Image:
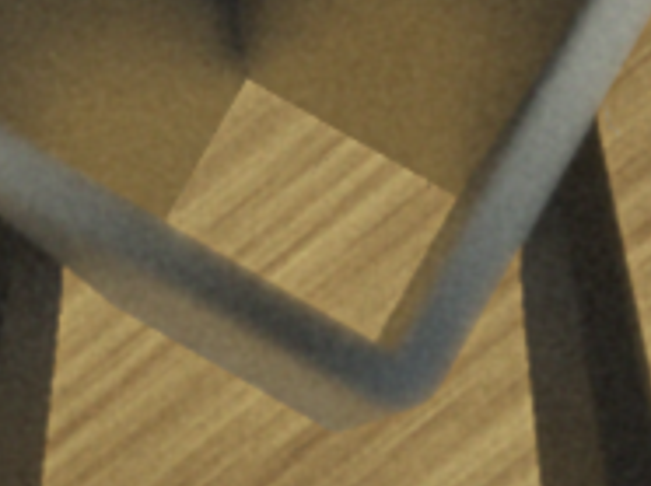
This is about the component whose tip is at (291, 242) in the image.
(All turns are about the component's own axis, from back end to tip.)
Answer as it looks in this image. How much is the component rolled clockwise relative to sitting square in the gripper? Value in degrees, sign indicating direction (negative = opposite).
30
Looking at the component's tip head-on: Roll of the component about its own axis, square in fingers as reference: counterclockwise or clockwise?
Counterclockwise
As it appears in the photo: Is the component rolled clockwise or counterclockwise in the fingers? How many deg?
30° clockwise
